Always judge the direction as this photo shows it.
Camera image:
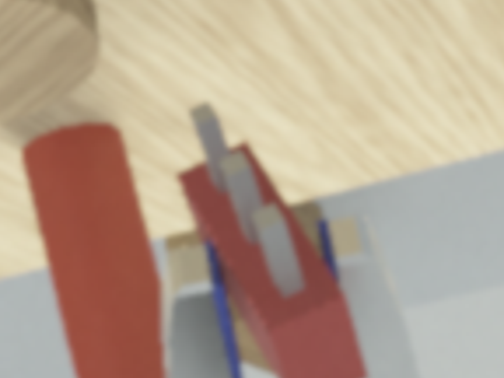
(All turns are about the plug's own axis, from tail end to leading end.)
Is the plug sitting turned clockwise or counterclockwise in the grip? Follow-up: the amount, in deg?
Counterclockwise, 17 degrees
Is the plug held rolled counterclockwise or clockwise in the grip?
Counterclockwise
